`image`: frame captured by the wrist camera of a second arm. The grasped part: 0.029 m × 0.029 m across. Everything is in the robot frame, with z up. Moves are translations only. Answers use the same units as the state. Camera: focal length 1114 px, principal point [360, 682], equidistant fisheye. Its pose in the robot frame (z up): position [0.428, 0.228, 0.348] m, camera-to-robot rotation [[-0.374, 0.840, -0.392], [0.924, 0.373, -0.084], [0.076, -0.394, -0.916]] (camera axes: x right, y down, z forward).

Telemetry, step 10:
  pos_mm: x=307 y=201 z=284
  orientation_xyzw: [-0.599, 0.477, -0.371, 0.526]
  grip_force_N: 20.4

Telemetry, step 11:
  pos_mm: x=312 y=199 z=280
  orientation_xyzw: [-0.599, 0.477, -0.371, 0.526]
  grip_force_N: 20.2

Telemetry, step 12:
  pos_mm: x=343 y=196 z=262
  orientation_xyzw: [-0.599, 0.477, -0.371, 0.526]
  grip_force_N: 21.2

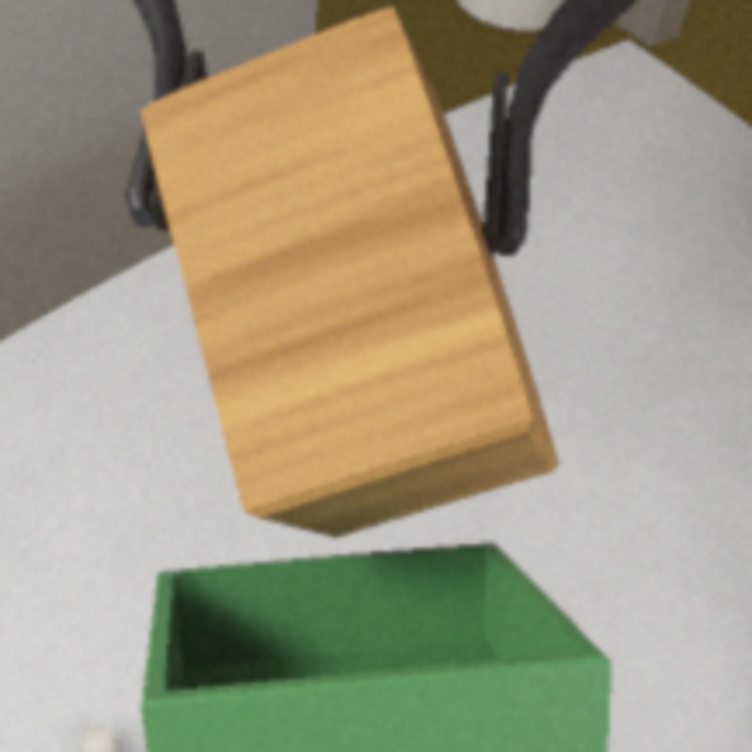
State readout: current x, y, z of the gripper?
x=343 y=196 z=262
